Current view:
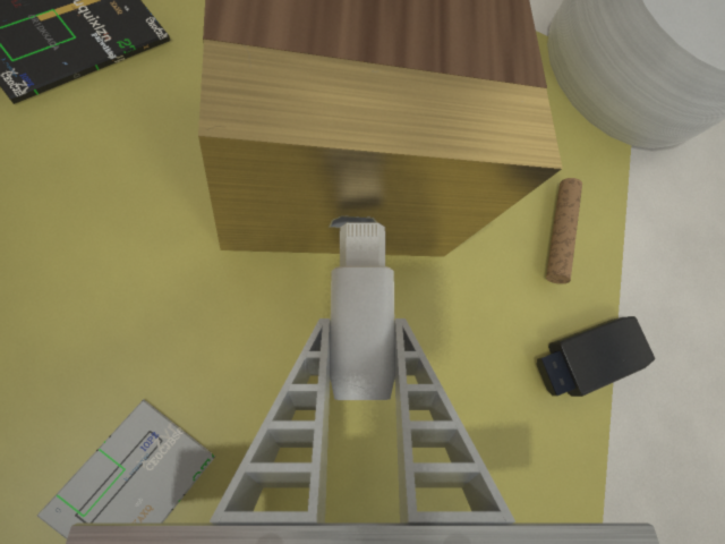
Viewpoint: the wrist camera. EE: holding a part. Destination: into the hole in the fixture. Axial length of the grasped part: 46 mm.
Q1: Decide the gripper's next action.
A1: Tilt the part's rear end 3.1° to the right and 2.5° toward the viewer, pivoting on its leading end. Turn it 14.2° clockwise, as seen from its rear end. Move the part 2.3 mm to the left and 5.1 mm away from the viewer. Then push it straight in.
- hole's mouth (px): (354, 222)
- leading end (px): (362, 227)
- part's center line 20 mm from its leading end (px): (362, 297)
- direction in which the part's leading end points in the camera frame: [0.00, -0.97, 0.23]
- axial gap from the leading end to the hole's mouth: 3.6 mm
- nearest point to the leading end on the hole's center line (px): (354, 234)
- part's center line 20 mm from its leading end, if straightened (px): (366, 296)
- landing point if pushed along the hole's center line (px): (361, 215)
